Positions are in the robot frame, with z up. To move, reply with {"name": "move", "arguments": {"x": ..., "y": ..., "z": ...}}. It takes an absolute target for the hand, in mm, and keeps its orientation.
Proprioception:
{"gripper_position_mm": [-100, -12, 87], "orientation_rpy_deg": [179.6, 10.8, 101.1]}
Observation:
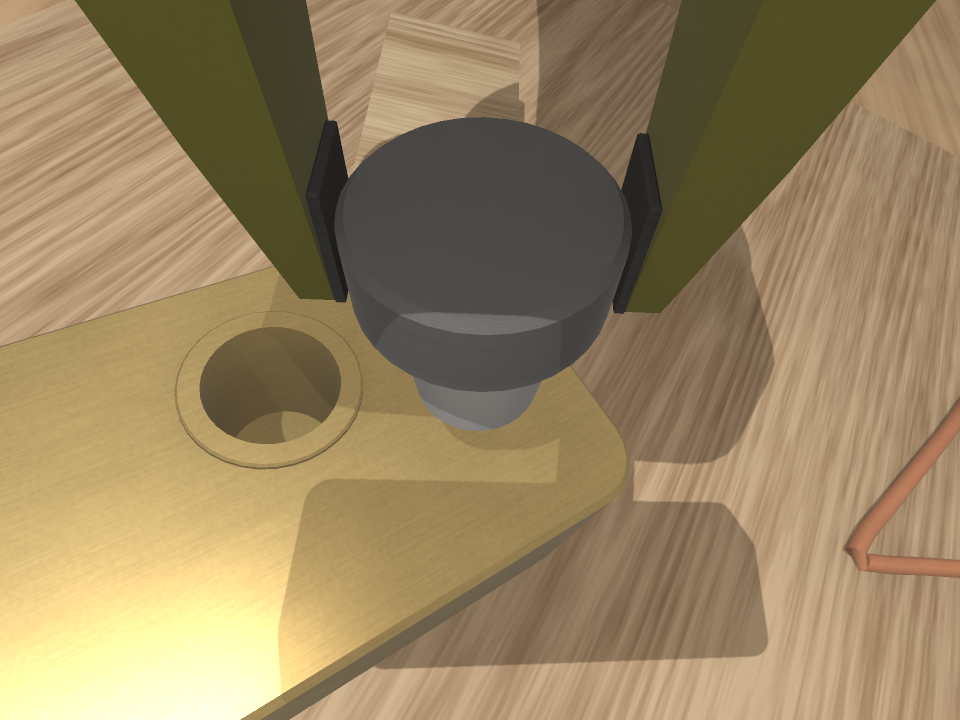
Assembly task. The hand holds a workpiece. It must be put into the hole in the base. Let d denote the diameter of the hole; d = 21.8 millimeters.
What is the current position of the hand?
[-100, -12, 87]

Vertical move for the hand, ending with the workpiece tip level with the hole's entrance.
{"name": "move", "arguments": {"x": -100, "y": -12, "z": 71}}

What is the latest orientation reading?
[179.6, 10.8, 101.1]
